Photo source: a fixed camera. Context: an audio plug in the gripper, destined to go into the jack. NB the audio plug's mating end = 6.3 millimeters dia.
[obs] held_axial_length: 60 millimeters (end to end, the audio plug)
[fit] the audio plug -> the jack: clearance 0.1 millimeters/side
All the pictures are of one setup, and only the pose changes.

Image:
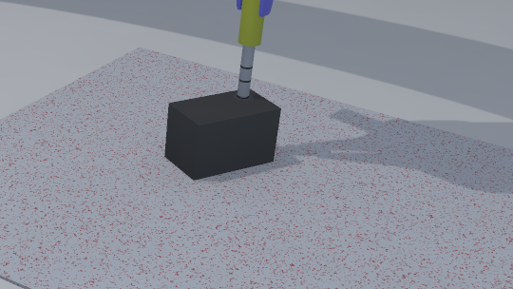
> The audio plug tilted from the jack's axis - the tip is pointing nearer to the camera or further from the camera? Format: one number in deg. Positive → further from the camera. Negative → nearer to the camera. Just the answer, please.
0.0

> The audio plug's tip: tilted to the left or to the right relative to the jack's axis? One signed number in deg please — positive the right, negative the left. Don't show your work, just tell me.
0.0

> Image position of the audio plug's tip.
(242, 96)

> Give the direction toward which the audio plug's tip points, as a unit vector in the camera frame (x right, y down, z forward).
[-0.05, 0.86, 0.51]

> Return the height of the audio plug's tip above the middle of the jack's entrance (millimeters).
0.2

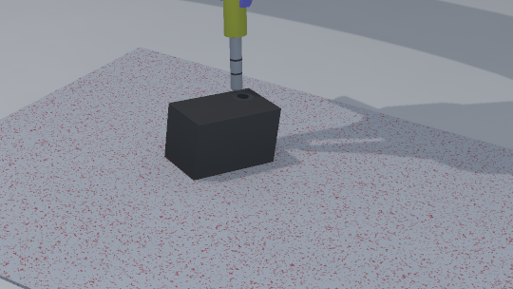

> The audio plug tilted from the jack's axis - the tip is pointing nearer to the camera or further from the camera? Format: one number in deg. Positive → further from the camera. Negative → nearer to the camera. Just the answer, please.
-3.7

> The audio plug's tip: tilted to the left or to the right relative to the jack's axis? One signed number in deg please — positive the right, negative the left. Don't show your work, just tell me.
7.6

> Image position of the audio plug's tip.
(236, 89)

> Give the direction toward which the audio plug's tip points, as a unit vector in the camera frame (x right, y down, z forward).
[0.07, 0.90, 0.44]

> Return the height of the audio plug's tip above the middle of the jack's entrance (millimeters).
2.3

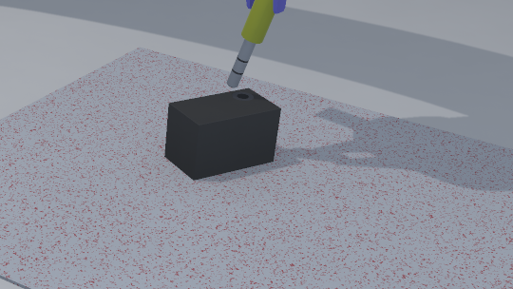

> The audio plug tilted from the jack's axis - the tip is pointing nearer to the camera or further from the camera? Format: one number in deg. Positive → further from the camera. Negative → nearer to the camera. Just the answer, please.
6.9

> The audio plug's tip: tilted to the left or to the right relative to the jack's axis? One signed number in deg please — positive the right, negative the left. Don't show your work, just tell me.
-14.5

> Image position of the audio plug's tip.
(231, 85)

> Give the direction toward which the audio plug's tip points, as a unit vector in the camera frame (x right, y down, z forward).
[-0.28, 0.74, 0.61]

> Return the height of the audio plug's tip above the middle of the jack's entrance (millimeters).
5.1

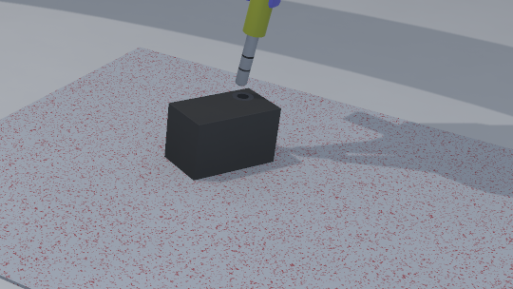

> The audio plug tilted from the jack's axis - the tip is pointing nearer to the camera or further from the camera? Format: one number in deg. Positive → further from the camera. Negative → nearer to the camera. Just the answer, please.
3.8

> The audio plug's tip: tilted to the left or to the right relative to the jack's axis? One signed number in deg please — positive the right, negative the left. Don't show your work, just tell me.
-7.0

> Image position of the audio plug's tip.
(240, 84)

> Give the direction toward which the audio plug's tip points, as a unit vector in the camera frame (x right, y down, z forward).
[-0.16, 0.80, 0.57]

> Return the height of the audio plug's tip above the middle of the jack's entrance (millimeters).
6.3

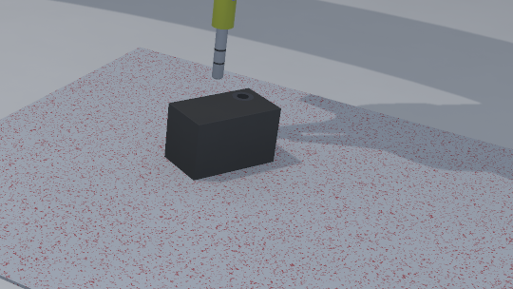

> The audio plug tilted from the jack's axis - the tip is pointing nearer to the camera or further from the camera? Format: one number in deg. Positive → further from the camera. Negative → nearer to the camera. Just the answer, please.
0.9

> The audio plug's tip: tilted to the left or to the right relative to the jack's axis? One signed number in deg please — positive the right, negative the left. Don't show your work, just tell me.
0.2

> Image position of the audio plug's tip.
(217, 77)

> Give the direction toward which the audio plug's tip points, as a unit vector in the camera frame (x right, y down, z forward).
[-0.05, 0.85, 0.52]

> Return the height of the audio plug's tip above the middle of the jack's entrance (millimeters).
2.0

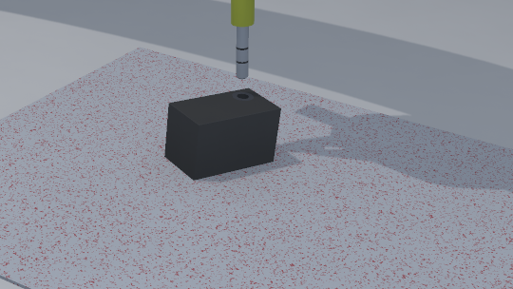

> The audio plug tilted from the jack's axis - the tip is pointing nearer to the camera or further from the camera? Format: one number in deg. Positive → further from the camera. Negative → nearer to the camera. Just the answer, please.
1.0

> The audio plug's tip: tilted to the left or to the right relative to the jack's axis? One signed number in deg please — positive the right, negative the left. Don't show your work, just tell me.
5.9

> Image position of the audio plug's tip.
(242, 77)

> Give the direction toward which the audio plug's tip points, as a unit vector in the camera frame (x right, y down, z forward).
[0.05, 0.86, 0.51]

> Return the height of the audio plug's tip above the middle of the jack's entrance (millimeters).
9.4

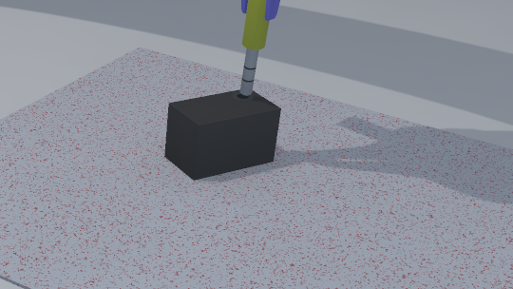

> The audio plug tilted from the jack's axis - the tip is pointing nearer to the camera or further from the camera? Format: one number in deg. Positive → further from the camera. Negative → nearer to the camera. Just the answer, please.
9.7

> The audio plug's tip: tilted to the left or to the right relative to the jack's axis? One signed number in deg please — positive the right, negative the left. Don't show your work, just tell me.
-1.6

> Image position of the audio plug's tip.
(245, 93)

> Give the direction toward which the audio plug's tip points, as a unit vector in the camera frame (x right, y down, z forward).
[-0.06, 0.76, 0.65]

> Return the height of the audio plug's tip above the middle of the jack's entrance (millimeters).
2.0
